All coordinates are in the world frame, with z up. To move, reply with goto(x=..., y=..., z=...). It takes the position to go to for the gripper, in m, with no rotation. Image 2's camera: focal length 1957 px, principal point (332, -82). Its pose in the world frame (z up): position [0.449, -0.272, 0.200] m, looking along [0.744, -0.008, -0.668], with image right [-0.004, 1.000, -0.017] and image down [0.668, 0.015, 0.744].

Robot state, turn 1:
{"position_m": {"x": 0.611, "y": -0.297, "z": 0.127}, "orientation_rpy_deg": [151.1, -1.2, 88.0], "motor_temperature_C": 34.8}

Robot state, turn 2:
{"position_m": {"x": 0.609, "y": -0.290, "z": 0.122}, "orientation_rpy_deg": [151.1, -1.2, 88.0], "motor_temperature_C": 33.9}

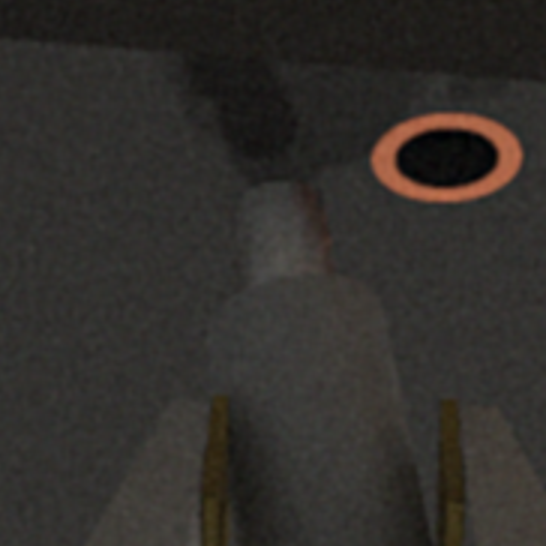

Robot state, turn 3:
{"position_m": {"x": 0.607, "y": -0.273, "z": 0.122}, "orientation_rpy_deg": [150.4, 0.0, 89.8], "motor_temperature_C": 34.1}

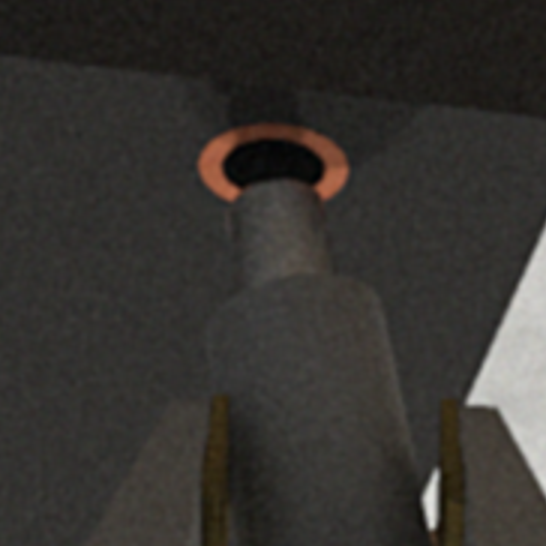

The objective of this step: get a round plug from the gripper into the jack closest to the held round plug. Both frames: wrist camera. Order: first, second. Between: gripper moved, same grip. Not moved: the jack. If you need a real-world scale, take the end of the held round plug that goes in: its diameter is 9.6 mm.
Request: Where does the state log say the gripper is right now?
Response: {"x": 0.607, "y": -0.273, "z": 0.122}
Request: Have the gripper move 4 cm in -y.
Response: goto(x=0.607, y=-0.313, z=0.122)
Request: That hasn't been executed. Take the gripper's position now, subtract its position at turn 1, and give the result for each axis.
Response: {"x": -0.004, "y": 0.024, "z": -0.005}
